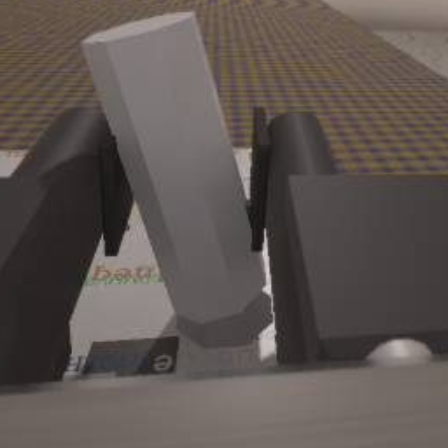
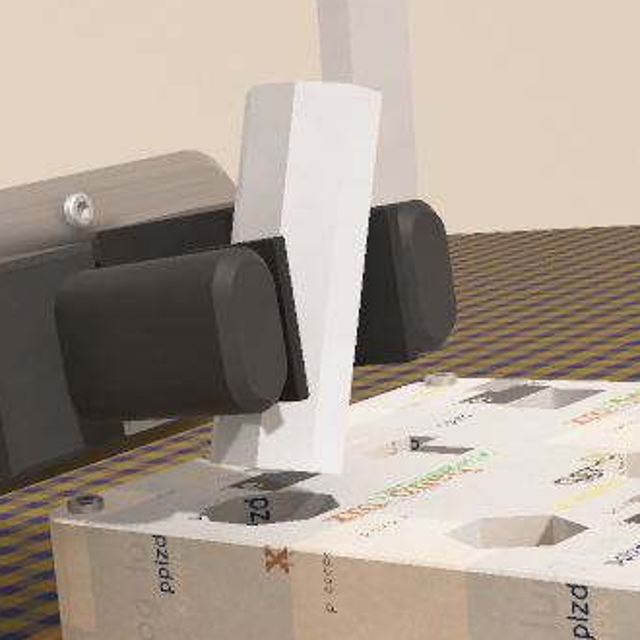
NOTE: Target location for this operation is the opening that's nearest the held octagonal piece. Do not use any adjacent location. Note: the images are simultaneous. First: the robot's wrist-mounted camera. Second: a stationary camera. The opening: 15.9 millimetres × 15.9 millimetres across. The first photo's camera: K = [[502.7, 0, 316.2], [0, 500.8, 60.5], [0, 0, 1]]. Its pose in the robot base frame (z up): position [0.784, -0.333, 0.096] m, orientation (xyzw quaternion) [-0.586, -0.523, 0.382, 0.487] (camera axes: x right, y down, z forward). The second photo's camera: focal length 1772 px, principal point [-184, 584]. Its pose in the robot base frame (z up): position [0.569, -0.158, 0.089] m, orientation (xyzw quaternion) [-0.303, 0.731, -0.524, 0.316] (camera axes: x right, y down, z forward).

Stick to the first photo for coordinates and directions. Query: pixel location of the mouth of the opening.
[225, 311]
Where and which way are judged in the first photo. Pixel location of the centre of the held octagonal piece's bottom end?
[221, 285]
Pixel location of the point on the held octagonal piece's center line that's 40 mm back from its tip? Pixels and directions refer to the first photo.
[152, 65]
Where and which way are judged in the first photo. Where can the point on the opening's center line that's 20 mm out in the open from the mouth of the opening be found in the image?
[228, 206]
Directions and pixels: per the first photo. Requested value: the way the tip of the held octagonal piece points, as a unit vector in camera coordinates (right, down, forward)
[0.21, 0.94, 0.26]
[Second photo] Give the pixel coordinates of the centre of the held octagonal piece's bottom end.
[274, 468]
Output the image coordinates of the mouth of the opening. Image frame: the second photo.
[271, 507]
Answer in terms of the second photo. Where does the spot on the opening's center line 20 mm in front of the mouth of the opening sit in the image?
[258, 350]
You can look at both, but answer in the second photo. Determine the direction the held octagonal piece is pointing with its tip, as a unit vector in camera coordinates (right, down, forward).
[-0.08, 0.99, 0.10]
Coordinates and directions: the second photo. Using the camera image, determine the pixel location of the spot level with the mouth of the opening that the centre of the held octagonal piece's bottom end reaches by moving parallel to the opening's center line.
[277, 506]
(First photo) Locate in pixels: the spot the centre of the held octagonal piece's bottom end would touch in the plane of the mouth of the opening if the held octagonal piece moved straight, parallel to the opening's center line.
[220, 310]
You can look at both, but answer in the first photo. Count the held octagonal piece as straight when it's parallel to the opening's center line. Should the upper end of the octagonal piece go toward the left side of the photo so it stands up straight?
No
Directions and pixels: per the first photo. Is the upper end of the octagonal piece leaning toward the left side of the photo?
Yes
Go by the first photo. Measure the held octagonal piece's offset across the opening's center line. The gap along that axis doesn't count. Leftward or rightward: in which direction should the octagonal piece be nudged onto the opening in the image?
Rightward
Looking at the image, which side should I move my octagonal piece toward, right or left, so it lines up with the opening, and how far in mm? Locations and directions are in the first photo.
Right, 1 mm
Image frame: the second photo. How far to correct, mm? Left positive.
1 mm
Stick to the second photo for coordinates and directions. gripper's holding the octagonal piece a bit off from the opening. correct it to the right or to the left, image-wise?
to the left
